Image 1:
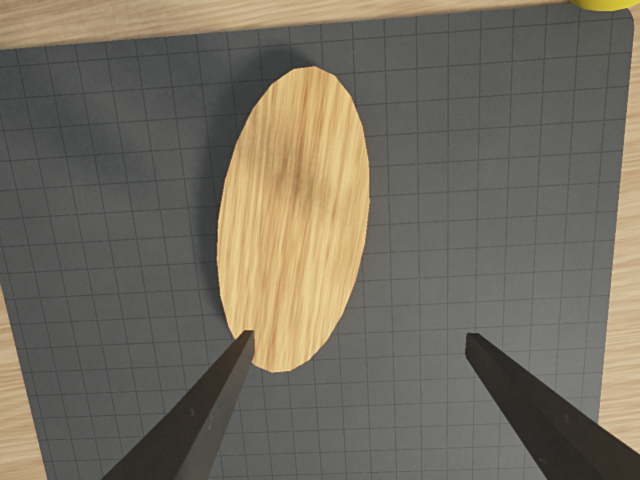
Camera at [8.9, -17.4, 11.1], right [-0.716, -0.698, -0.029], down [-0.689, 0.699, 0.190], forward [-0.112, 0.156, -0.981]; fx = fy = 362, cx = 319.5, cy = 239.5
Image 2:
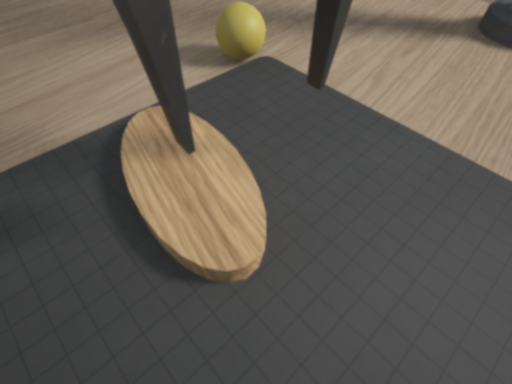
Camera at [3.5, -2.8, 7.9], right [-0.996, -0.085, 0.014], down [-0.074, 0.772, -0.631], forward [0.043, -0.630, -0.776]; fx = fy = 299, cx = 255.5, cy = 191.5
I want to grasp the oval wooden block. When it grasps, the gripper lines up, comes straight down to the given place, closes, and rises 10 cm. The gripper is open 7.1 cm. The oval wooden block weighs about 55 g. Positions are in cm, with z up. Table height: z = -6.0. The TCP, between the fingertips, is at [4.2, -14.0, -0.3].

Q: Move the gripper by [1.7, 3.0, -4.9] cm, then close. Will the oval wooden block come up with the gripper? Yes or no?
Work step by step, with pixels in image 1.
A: Open fingertips: [207, 311] and [355, 312]
Their height above the table: 0.8 cm
Way in: clear.
The fingers overlap it by 0.5 cm from their tips.
Width at the pads: 5.5 cm
Once gripped, the pads press on it about 15° from head-on.
Weight: about 55 g
Center of mass: [293, 229], 4.0 cm horizontally from the middle of where it's gripped
The pads can hold that.
Answer: Yes
